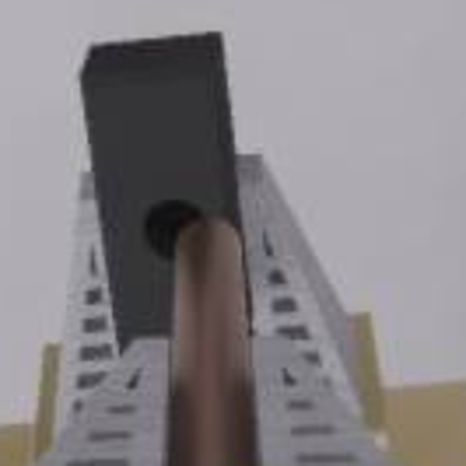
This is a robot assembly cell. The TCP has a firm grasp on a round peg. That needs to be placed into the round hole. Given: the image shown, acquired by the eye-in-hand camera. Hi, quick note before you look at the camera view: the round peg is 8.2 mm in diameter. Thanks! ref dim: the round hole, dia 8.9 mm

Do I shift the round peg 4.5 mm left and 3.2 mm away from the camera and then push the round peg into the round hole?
Yes. It's already straight, so go ahead.
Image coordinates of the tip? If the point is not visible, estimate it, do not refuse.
(208, 248)
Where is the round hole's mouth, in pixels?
(175, 230)
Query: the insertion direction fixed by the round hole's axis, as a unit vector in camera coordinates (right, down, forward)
[0.01, -0.21, 0.98]
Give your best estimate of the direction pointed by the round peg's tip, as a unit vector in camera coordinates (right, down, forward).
[-0.03, -0.22, 0.98]
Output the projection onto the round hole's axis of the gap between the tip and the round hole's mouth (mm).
11.8 mm
